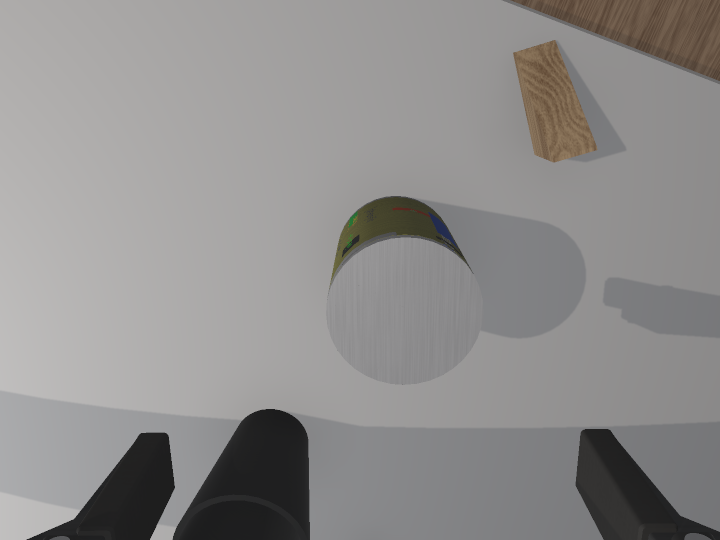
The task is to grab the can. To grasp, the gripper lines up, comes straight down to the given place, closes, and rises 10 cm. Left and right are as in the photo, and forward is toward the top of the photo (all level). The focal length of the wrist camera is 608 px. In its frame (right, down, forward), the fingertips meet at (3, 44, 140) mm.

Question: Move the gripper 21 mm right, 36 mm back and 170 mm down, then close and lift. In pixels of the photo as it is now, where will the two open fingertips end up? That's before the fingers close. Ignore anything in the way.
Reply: (320, 327) and (501, 325)

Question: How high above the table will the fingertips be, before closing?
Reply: 87 mm

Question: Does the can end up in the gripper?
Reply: Yes

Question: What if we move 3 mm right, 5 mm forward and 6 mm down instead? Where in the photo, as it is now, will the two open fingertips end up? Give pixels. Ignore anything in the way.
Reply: (192, 428) and (586, 425)
